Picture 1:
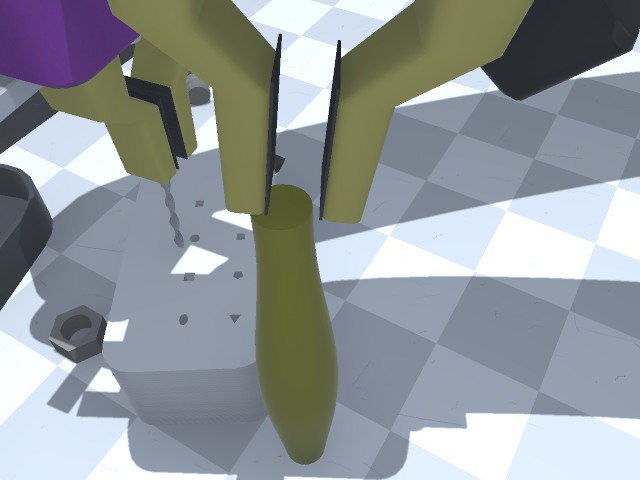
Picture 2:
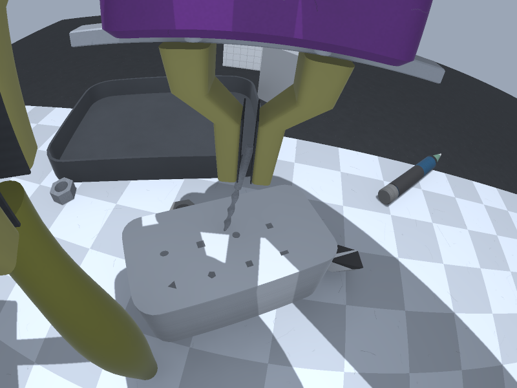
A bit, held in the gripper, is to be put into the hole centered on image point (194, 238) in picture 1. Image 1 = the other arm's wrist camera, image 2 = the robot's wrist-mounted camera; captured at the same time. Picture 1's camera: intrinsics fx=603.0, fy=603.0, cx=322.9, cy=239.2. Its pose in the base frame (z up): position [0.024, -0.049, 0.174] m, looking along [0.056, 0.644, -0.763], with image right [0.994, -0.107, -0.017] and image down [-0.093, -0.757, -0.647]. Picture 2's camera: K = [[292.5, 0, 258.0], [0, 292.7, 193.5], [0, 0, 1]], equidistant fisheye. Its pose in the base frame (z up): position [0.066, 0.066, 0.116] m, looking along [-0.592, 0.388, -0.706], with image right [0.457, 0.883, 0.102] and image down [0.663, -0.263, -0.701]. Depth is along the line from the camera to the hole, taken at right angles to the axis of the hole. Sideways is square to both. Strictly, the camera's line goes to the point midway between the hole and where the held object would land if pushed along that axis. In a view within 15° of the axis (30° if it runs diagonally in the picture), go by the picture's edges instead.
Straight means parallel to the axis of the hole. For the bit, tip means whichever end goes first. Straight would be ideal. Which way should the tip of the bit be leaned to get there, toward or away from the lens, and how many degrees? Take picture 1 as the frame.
Away from the lens, 11°
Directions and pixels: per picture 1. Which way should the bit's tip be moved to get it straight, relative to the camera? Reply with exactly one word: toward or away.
away
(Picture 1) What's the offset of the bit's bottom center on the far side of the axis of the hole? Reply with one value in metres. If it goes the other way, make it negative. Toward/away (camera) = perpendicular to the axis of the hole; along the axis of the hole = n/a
-0.0022
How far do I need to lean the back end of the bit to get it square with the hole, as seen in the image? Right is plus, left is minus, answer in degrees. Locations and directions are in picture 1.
-3°
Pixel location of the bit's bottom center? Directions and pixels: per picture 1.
[180, 246]
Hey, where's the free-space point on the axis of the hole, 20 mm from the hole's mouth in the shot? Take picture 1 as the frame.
[184, 202]
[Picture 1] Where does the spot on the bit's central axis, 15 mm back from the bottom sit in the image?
[172, 214]
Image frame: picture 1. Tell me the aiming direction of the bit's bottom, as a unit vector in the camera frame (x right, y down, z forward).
[0.04, 0.78, 0.62]
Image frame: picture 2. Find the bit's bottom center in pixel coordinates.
[225, 228]
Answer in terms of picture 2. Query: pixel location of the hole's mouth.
[236, 234]
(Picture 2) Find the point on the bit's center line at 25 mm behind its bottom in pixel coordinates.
[236, 192]
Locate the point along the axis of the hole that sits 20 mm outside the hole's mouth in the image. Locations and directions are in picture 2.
[238, 208]
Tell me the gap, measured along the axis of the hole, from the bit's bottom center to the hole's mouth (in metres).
0.0004
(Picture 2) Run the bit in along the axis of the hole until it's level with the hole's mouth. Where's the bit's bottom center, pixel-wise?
[225, 229]
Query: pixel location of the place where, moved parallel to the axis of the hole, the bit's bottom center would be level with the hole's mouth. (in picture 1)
[180, 246]
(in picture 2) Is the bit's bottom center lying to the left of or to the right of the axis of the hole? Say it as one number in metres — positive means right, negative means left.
-0.0056
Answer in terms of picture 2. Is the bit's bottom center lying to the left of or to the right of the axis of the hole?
left
